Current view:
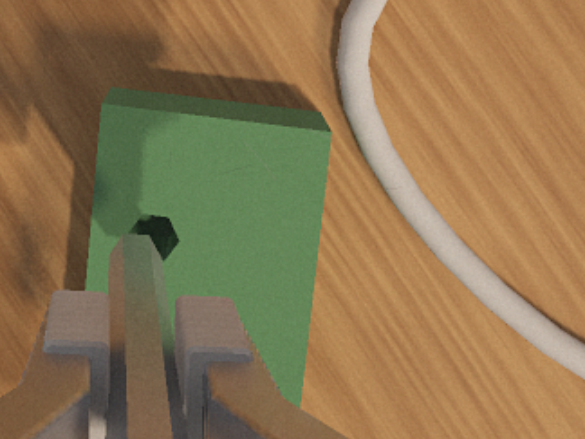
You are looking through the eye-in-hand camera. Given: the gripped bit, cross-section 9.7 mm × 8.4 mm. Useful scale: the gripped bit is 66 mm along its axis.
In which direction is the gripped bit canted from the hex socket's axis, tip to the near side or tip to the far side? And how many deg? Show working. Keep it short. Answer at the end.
If it were straight, the gripped bit would be seen about 24° from end-on
It's seen about 21° from end-on
Its back end leans 24 - 21 = 3° to the near side, so its tip points to the far side
=> 3° to the far side
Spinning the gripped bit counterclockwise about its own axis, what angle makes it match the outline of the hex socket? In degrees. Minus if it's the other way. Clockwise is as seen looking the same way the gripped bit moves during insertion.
-4
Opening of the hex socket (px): [153, 237]
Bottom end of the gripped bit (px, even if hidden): [135, 255]
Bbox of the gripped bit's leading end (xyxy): [114, 235, 156, 274]
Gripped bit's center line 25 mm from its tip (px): [139, 316]
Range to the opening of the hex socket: 16.7 cm
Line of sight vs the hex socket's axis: 22°
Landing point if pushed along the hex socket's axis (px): [139, 234]
